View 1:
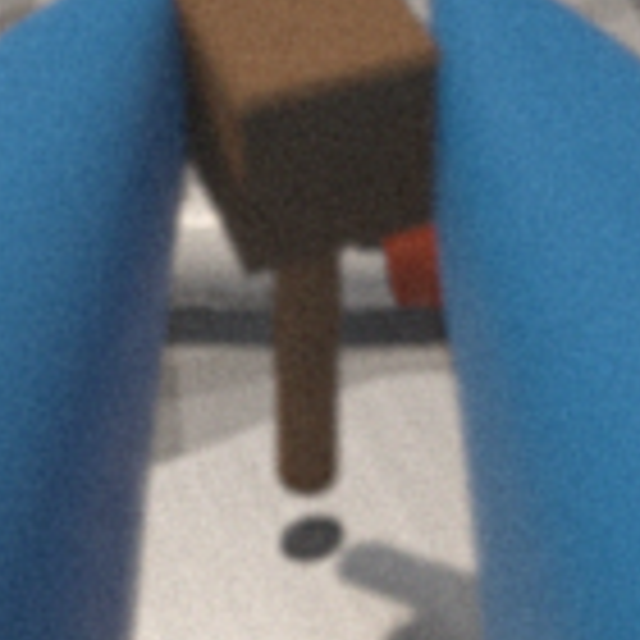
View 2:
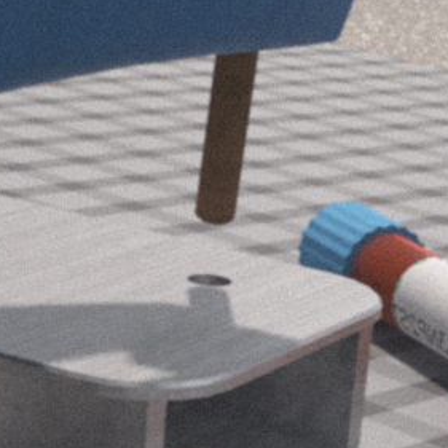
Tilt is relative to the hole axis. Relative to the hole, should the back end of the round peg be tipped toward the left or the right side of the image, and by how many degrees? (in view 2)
Toward the left side, 3 degrees
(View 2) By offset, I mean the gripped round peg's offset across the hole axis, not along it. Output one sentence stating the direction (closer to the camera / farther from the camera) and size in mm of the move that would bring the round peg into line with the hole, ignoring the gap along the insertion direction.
Move it 2 mm farther from the camera.
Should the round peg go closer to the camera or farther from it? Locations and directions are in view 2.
Farther
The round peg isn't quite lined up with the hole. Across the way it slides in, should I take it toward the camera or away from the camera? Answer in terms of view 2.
away
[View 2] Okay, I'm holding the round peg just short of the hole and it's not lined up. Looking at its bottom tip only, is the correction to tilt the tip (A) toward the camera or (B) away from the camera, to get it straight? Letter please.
A
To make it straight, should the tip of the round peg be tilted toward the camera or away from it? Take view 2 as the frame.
The tip should be tilted 14° toward the camera.
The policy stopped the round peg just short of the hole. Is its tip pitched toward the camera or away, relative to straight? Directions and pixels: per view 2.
Its tip is pitched away from the camera.
